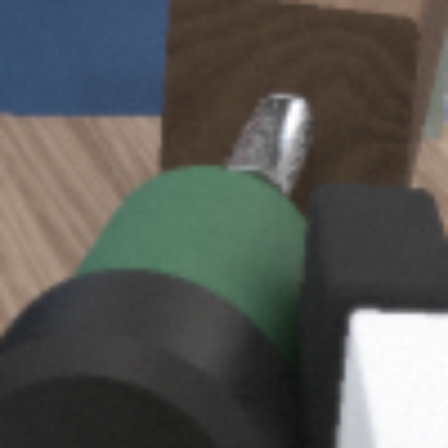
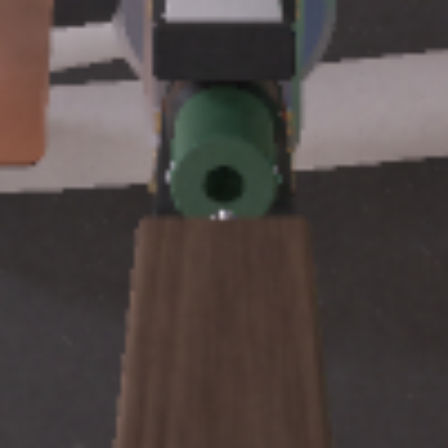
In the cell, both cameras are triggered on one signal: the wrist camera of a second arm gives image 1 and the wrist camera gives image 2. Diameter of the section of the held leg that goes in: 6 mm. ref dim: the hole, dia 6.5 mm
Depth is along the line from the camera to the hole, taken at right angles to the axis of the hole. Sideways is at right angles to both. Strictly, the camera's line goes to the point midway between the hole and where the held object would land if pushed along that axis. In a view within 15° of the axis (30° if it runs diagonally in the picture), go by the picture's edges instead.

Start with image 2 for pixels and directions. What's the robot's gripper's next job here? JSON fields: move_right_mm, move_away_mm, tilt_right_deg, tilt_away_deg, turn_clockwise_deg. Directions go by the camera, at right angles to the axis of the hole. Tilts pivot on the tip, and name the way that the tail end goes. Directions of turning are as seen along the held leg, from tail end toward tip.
{"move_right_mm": -0.1, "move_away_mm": -0.1, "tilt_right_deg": 0, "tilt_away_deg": 0, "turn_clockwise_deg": 0}
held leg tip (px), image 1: (248, 199)
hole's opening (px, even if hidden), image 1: (212, 269)
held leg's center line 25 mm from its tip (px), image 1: (295, 99)
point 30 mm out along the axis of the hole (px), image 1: (280, 129)
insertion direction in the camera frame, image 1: [-0.17, 0.29, -0.94]
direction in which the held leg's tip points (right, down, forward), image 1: [-0.17, 0.29, -0.94]
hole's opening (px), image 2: (223, 185)
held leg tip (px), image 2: (224, 227)
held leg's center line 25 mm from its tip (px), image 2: (224, 318)
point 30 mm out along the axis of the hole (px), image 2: (223, 284)
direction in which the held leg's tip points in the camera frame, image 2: [0.00, -0.42, 0.91]
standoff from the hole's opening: 13.7 mm
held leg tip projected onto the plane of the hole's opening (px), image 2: (224, 185)
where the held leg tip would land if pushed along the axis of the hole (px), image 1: (213, 270)
